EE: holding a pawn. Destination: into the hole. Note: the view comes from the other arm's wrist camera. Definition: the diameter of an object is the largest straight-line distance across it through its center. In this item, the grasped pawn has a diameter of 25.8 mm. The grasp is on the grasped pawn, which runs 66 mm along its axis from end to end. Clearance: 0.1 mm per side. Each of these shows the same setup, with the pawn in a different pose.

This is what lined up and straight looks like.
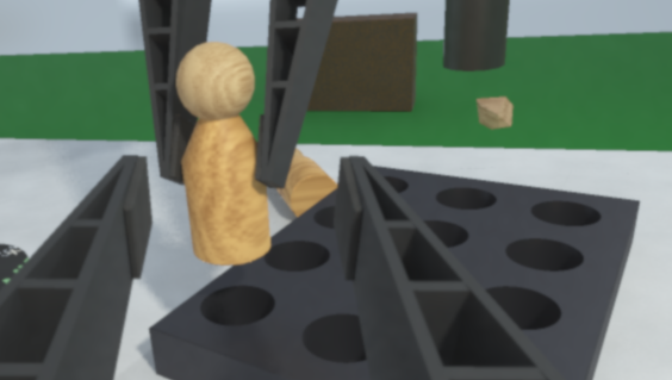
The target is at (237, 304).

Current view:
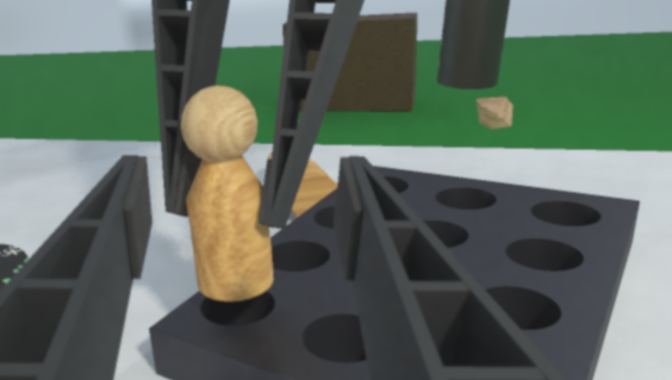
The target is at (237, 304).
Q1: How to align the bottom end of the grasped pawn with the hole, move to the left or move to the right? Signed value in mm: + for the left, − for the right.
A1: 0.0
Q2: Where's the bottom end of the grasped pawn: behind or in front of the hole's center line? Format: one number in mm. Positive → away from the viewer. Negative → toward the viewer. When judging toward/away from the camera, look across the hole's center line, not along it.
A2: 0.0

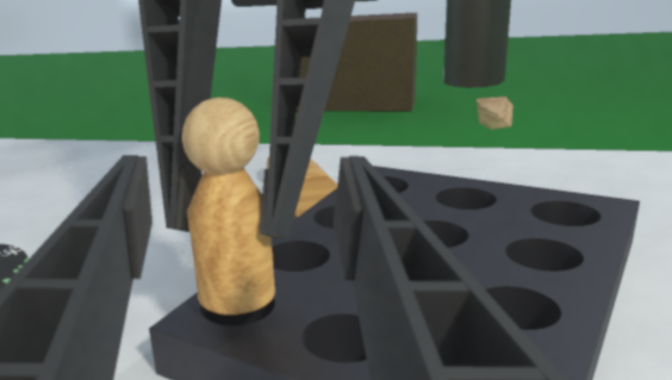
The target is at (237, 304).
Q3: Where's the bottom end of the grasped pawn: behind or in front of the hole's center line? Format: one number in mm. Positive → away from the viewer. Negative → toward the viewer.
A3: -3.4

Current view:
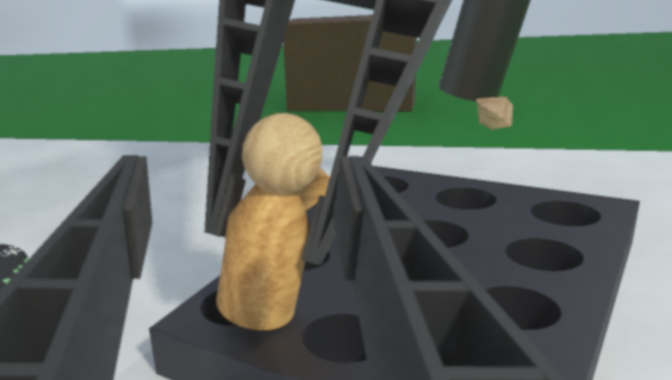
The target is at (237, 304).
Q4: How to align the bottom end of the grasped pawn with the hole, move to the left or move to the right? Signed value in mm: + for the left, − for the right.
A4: +5.8
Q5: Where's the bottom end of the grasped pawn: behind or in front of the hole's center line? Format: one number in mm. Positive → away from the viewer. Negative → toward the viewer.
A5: -7.6

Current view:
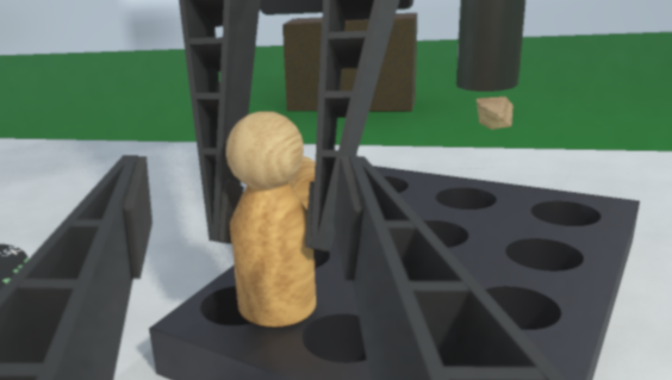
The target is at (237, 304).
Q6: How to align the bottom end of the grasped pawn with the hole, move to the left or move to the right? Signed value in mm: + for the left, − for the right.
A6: +13.4
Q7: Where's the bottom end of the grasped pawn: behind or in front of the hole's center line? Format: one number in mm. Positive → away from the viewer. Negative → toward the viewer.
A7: -4.8

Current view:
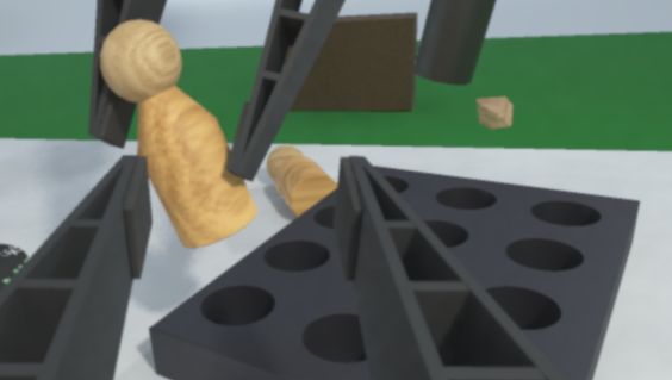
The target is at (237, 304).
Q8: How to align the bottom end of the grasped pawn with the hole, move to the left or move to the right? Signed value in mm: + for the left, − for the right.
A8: -3.1
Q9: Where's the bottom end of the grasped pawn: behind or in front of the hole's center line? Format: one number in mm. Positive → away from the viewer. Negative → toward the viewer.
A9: -8.6

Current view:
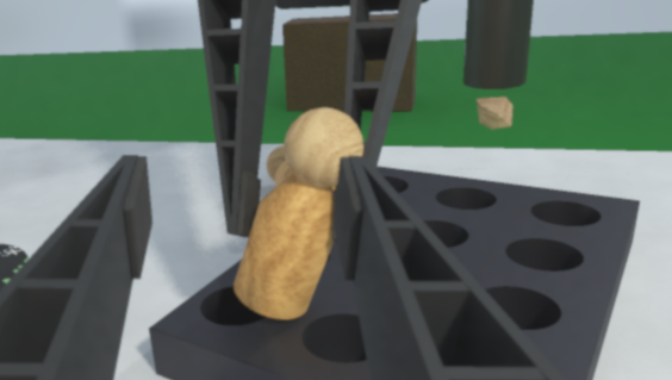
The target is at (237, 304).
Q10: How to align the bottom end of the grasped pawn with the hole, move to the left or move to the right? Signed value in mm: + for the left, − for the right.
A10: +11.5
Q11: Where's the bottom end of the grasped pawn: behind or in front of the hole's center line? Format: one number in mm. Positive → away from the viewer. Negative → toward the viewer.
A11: -4.4

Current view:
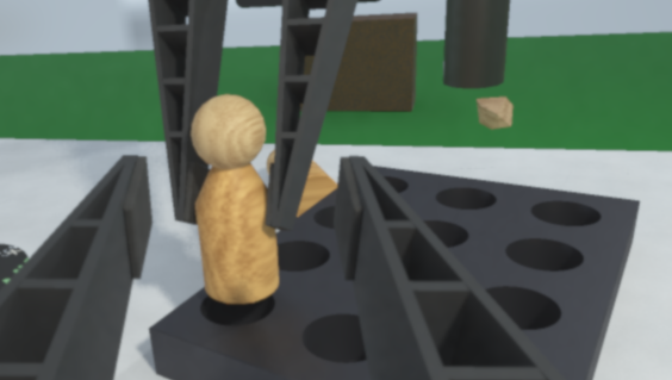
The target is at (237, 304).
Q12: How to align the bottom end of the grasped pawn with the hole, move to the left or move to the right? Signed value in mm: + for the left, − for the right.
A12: +2.1
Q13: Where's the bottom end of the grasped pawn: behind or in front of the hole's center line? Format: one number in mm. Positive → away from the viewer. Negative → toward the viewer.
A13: +4.2
